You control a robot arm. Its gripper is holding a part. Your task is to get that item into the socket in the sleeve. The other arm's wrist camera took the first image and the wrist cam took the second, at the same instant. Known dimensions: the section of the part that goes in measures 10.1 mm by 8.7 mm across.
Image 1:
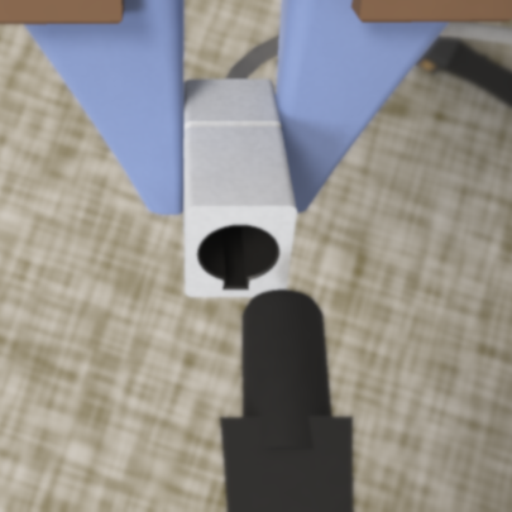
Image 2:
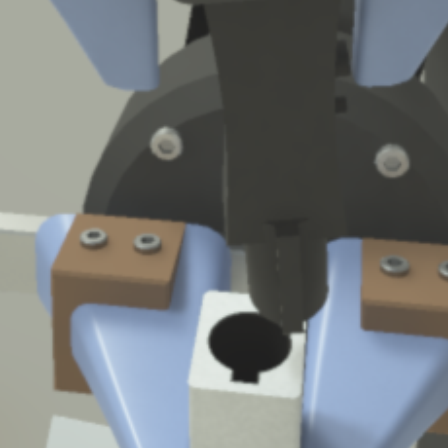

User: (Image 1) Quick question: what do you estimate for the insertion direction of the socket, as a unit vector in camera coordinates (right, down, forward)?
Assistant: [0.01, -0.62, 0.79]
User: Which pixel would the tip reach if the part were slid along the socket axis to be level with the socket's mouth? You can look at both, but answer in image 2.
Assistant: (287, 347)
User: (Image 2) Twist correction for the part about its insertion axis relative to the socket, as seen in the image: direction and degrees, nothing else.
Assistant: clockwise 9°
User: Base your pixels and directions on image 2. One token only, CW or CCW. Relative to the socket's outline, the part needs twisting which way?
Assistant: CW
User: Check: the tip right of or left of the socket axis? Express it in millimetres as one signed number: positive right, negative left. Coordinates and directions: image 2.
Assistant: 4.2
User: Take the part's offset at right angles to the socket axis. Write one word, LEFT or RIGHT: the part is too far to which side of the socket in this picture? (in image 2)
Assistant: RIGHT
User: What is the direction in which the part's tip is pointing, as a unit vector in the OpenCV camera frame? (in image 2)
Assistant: [0.11, 0.79, 0.61]
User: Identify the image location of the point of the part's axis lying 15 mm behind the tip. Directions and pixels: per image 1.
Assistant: (288, 446)
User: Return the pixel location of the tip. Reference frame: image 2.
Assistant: (289, 296)
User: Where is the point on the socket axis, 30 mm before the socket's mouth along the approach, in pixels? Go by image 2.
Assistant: (253, 124)
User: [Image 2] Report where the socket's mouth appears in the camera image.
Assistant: (249, 341)
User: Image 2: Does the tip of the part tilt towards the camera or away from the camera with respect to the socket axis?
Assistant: away
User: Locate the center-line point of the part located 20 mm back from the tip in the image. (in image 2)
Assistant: (281, 169)
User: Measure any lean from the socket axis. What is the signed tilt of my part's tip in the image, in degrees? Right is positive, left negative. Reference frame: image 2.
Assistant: 4°
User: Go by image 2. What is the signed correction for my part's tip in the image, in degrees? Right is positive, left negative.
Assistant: -4°
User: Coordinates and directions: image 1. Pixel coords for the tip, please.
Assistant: (282, 307)
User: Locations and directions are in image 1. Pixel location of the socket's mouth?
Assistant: (238, 254)
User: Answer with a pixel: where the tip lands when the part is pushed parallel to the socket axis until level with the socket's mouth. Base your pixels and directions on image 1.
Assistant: (274, 255)
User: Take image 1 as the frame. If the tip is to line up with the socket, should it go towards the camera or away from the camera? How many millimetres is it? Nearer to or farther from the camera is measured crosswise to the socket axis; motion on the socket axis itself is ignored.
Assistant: 0.9 mm towards
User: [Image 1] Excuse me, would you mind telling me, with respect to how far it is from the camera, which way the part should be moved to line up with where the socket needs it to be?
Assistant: Nearer the camera
